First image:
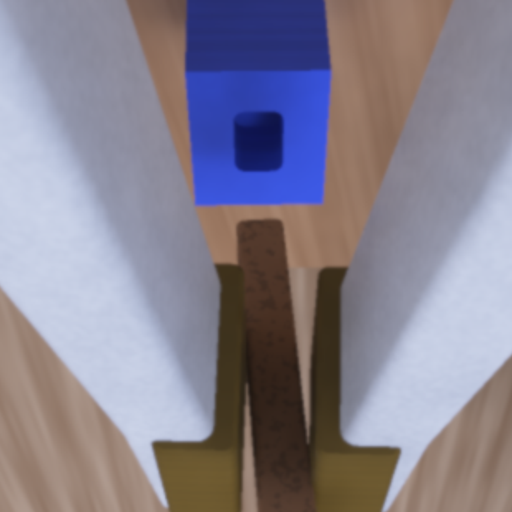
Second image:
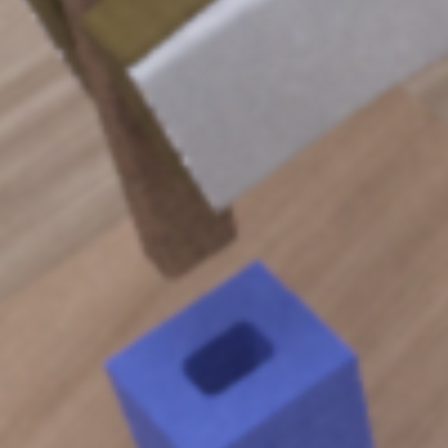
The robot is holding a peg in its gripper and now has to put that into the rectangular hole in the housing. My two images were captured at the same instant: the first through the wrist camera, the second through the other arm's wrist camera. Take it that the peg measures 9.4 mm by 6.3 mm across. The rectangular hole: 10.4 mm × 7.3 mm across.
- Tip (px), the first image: [259, 244]
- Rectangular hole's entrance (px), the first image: [258, 142]
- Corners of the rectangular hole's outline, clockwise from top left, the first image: [232, 111], [284, 111], [282, 171], [234, 171]
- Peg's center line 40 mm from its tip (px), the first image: [284, 495]
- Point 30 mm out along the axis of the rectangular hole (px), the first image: [263, 294]
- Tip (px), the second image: [191, 244]
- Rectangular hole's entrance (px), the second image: [227, 358]
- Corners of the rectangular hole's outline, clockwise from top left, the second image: [175, 364], [245, 316], [281, 352], [209, 401]
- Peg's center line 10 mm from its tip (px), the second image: [173, 184]
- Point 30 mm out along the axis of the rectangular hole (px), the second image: [177, 185]
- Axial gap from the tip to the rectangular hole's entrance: 20.6 mm
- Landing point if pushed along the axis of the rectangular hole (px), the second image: [224, 358]
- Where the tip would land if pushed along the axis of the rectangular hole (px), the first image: [256, 143]

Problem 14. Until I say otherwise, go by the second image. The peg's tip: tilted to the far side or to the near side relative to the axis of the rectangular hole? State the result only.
Far side

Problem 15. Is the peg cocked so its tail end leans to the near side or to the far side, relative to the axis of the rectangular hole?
Near side

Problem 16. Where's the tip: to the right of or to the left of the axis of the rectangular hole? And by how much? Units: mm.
Left, 0.3 mm

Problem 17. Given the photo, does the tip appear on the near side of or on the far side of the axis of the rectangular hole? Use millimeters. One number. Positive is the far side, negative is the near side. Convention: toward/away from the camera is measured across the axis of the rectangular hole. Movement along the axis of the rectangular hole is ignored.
0.2
